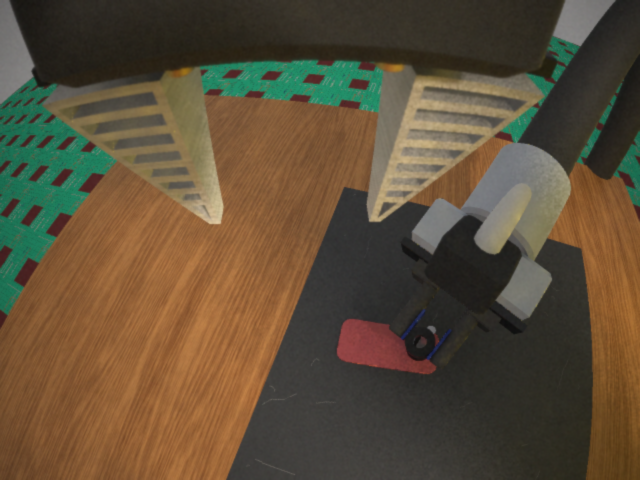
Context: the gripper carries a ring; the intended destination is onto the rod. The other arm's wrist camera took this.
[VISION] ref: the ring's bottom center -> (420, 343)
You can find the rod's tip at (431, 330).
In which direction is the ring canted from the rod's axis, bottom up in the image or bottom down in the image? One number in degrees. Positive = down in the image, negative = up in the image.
-8
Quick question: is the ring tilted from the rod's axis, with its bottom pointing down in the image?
No
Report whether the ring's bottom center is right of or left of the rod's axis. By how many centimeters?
Left, 1.01 cm
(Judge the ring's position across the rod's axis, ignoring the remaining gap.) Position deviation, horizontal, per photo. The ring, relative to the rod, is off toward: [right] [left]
Left
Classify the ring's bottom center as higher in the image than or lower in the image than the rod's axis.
Lower
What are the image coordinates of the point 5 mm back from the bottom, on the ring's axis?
(420, 341)
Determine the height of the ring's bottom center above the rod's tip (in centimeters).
0.32 cm
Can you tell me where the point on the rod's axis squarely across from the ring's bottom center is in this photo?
(432, 328)
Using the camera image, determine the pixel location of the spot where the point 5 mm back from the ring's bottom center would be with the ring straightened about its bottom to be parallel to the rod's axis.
(422, 340)
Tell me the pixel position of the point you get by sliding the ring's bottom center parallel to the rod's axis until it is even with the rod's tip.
(419, 344)
